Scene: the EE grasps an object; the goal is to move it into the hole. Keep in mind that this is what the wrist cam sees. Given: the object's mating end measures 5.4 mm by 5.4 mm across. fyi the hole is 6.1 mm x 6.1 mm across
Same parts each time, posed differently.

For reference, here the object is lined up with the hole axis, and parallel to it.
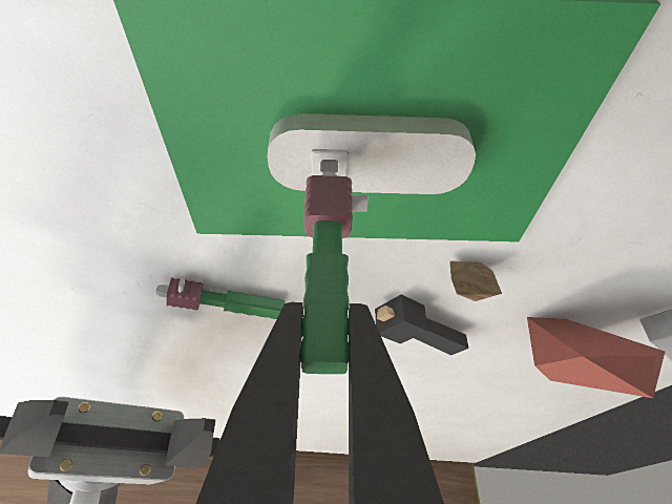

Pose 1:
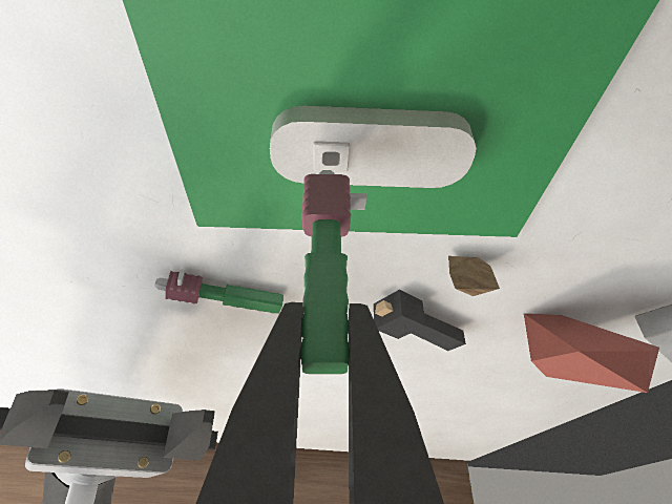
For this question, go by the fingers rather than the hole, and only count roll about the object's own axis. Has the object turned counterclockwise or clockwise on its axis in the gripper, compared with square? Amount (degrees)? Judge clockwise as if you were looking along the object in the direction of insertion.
0.0°

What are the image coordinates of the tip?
(326, 173)

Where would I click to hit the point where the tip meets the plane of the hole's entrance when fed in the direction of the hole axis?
(327, 159)

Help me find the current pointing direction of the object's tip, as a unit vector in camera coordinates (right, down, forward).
[-0.01, -0.81, 0.59]

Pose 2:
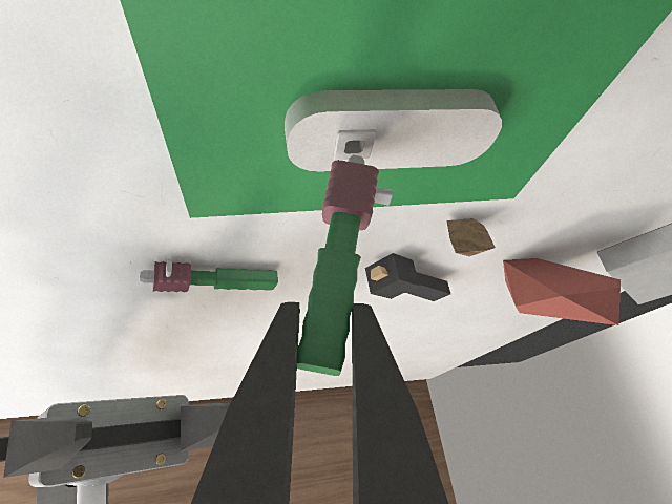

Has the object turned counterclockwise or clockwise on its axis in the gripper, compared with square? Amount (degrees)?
Clockwise, 3.0°

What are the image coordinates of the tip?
(356, 159)

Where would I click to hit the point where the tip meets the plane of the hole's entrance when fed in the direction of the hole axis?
(355, 151)

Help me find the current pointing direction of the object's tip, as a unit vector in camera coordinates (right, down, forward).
[0.16, -0.87, 0.46]

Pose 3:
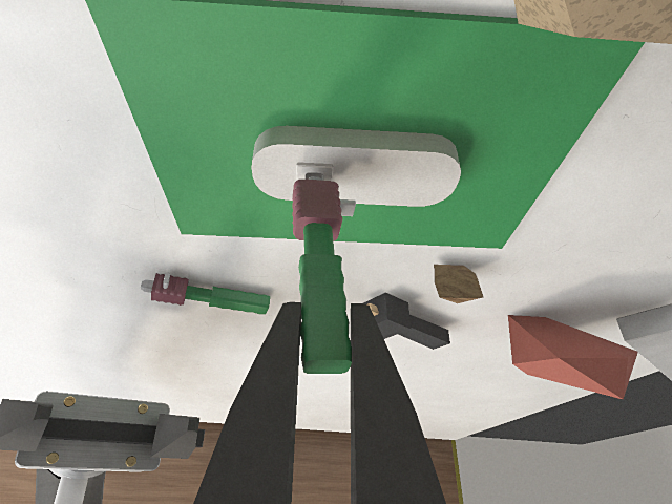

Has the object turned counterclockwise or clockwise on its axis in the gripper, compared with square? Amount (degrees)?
Clockwise, 7.5°

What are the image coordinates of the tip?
(314, 180)

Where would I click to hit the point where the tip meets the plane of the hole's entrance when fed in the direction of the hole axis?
(314, 179)

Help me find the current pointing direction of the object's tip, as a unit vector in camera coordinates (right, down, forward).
[-0.08, -0.77, 0.63]

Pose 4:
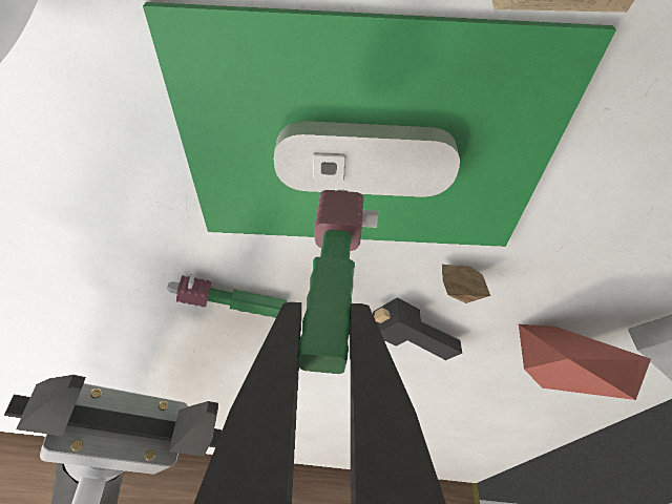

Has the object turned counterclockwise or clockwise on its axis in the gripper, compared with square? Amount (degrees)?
Clockwise, 0.3°

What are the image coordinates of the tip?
(342, 193)

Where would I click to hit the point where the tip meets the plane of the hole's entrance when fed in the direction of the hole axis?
(344, 161)

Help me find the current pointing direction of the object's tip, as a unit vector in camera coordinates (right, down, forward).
[0.08, -0.70, 0.71]

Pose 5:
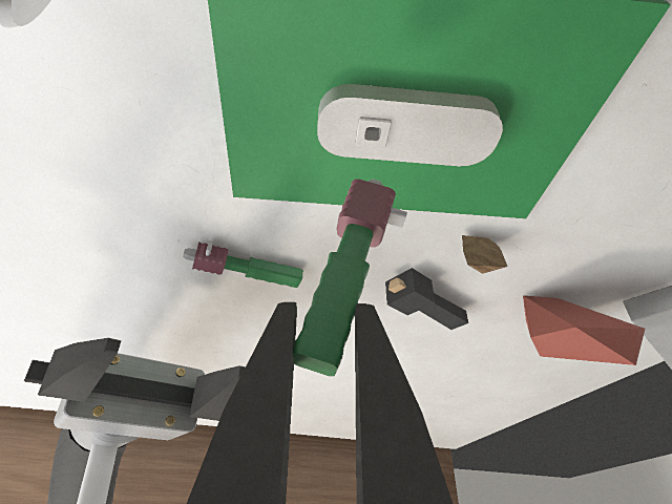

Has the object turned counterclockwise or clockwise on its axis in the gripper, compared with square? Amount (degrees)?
Clockwise, 5.1°

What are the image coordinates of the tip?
(375, 183)

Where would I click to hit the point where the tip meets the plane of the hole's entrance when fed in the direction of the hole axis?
(372, 129)

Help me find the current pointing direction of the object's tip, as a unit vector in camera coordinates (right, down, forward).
[0.28, -0.75, 0.61]

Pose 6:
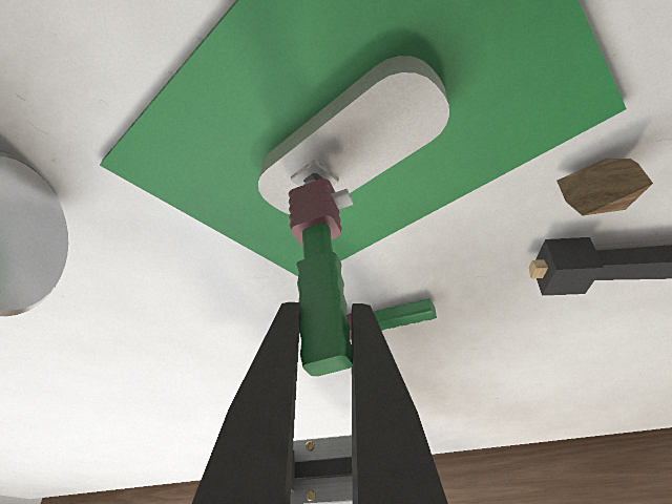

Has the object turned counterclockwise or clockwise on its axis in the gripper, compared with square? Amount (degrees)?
Counterclockwise, 22.2°

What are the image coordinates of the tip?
(312, 183)

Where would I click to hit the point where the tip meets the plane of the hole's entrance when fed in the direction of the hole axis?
(312, 183)

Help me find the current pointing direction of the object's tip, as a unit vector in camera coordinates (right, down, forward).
[-0.09, -0.75, 0.65]

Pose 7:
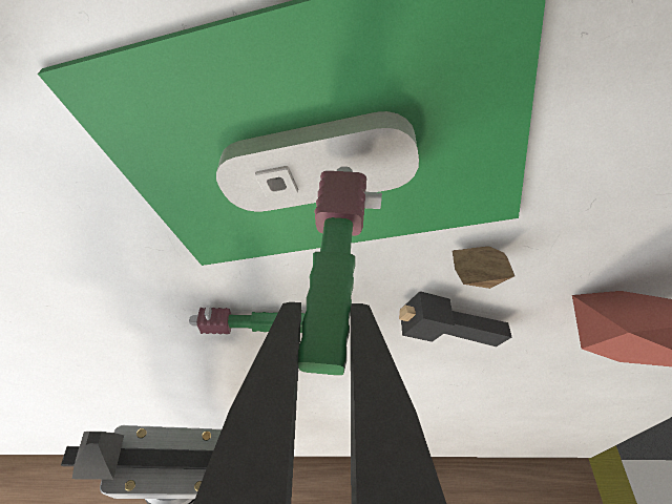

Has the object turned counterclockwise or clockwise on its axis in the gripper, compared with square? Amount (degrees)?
Counterclockwise, 2.7°

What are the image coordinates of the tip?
(345, 170)

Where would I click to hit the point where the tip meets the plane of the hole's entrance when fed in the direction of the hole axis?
(345, 164)

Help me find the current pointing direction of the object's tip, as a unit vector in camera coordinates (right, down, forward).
[0.10, -0.82, 0.56]
